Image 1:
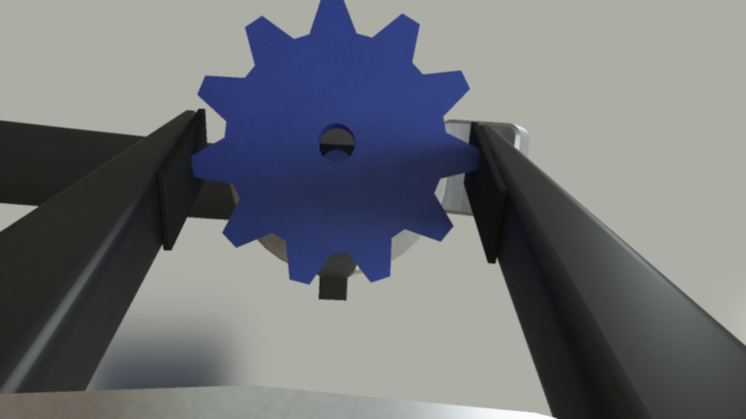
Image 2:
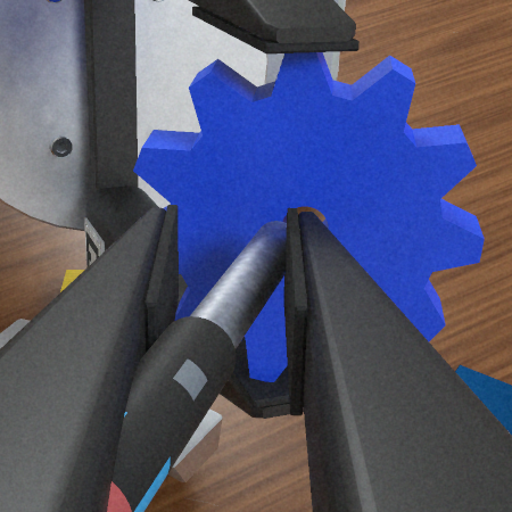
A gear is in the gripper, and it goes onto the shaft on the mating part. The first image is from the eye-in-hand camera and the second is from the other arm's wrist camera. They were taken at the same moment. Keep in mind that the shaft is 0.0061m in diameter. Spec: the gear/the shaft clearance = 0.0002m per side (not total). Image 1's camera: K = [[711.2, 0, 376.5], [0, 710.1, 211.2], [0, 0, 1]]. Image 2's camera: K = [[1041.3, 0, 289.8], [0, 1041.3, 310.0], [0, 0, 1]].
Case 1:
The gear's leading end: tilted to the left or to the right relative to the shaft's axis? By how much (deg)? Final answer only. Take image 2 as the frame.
right, 11 deg
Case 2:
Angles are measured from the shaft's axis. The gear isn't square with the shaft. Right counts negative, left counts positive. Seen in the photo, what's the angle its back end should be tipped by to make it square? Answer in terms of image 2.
-11°
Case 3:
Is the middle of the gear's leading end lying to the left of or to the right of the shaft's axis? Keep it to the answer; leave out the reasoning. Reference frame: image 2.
right
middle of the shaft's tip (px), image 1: x=336, y=165
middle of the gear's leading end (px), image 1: x=336, y=146
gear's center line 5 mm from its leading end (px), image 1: x=336, y=144
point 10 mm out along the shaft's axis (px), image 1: x=336, y=152
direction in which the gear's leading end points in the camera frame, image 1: [-0.04, -0.03, 1.00]
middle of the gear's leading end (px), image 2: x=304, y=228
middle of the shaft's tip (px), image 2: x=278, y=242
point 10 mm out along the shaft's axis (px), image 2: x=296, y=218
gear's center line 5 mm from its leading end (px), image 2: x=306, y=217
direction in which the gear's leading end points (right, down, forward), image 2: [-0.05, 0.41, -0.91]
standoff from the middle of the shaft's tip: 6.5 mm
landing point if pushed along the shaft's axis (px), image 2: x=293, y=245
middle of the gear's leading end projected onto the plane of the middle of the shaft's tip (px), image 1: x=336, y=154
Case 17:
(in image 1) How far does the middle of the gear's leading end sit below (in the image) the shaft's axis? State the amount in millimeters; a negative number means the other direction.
-2.1
